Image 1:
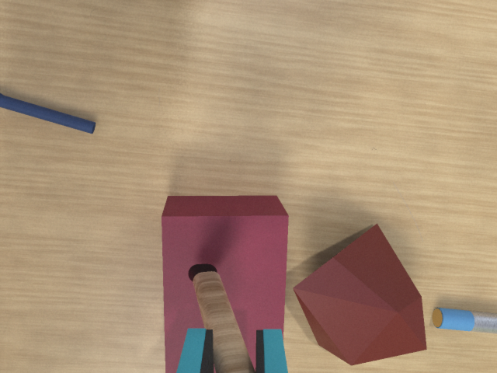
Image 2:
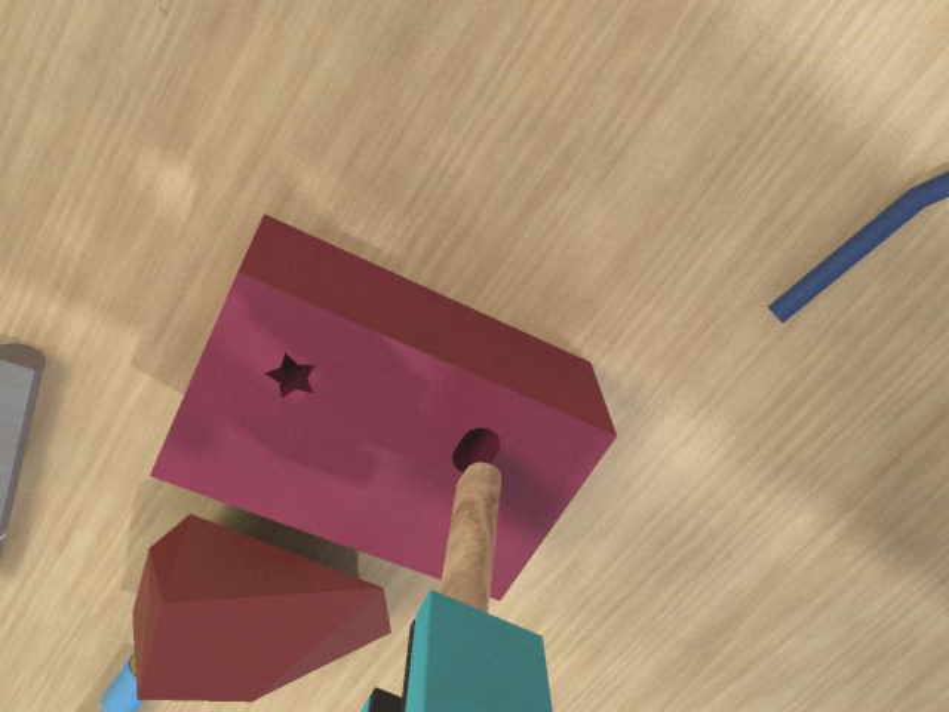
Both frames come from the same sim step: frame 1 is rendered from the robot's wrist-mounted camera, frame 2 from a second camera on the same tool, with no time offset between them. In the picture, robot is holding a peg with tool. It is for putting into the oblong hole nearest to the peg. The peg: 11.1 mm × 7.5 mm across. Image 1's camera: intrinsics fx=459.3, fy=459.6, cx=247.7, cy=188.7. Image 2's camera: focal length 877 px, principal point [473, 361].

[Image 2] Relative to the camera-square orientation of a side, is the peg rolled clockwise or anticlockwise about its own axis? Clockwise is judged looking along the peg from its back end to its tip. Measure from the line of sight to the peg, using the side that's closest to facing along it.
Clockwise

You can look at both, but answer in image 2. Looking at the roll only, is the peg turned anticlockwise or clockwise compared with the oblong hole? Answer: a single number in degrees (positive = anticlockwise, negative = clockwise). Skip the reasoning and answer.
0.6

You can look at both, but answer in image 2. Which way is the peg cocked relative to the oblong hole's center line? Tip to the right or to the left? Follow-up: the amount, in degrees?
8.9° right

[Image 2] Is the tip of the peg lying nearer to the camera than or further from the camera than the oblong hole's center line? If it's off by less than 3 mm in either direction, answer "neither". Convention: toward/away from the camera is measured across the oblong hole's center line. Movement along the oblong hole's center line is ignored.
neither

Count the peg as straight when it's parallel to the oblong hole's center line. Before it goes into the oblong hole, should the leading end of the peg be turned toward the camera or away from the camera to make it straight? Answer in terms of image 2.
away
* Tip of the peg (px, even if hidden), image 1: [206, 279]
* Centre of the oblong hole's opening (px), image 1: [202, 273]
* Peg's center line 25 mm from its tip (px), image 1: [217, 315]
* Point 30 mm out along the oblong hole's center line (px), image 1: [202, 309]
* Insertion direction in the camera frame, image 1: [-0.09, -0.24, 0.97]
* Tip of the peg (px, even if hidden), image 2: [479, 480]
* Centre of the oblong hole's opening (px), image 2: [476, 451]
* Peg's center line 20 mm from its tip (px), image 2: [469, 552]
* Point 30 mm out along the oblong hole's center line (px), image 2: [486, 545]
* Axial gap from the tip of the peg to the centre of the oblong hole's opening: 7.7 mm
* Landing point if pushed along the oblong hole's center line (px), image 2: [477, 458]
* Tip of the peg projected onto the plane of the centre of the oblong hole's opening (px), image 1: [206, 271]
